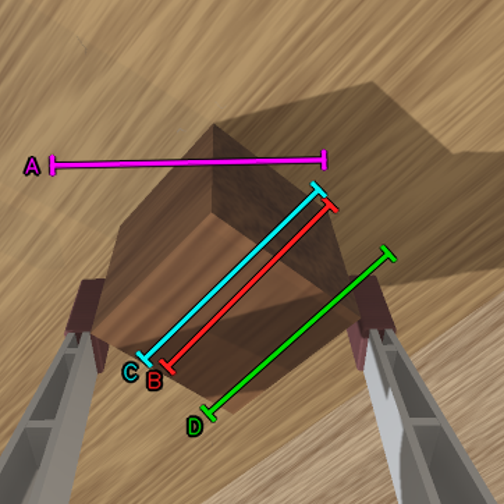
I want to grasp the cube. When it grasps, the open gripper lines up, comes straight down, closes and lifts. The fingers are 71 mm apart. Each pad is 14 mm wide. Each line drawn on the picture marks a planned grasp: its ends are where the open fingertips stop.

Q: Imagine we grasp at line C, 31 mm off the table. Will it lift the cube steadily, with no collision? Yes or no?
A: Yes
